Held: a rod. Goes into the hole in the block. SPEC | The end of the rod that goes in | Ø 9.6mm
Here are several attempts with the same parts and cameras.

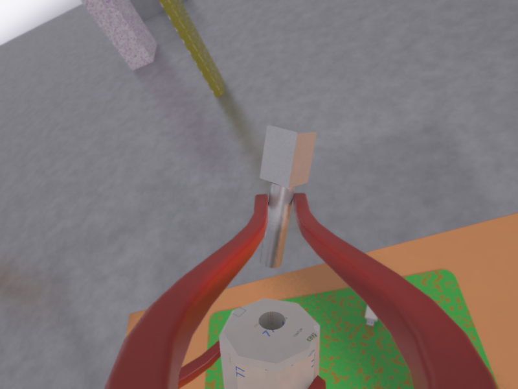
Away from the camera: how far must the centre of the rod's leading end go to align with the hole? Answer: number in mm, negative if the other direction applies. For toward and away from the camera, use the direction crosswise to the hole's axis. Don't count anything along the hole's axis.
-1.7
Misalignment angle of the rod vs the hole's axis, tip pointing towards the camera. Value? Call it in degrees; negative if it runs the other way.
3
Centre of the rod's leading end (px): x=270, y=262

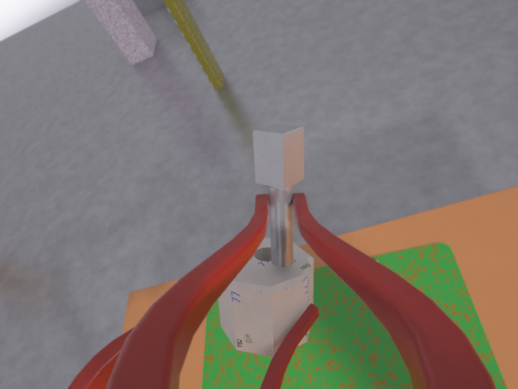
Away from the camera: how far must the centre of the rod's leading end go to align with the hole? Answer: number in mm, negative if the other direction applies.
11.9
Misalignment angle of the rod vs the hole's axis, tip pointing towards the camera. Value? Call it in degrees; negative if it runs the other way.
0
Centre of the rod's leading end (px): x=282, y=261

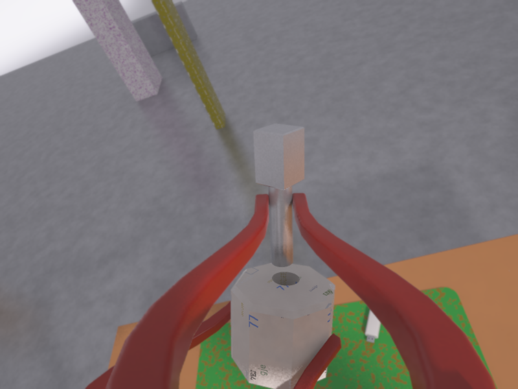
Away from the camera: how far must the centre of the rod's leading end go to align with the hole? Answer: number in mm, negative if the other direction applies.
0.2
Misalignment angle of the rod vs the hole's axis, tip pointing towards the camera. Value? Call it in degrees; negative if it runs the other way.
-6
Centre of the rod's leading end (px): x=282, y=260

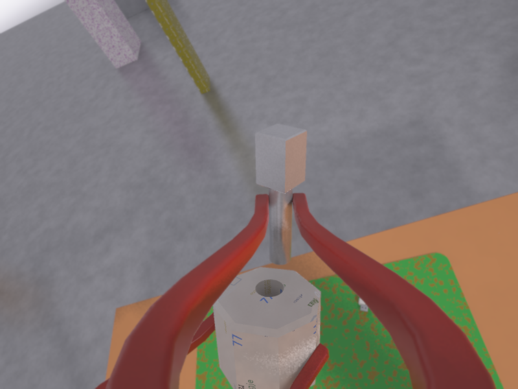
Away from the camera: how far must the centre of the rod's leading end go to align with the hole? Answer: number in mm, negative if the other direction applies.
-9.8
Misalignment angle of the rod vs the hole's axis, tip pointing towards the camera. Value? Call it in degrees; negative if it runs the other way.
-5
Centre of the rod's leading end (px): x=280, y=258

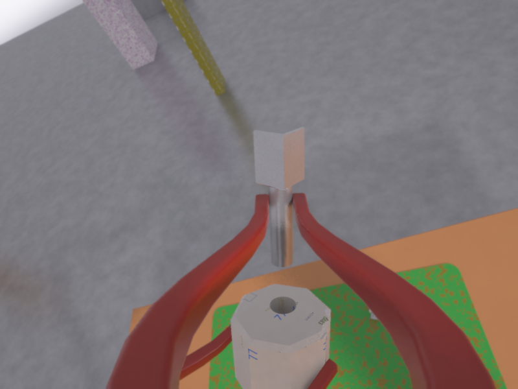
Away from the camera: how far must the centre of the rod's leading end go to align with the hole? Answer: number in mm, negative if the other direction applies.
0.0
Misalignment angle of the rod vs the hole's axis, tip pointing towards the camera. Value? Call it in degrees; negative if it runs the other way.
0
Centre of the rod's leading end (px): x=282, y=260

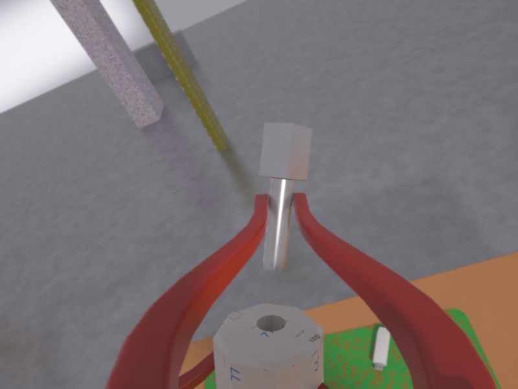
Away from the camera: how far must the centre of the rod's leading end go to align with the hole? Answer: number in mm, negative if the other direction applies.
-2.7
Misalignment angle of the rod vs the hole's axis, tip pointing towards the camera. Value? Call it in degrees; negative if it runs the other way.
9
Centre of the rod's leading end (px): x=273, y=267
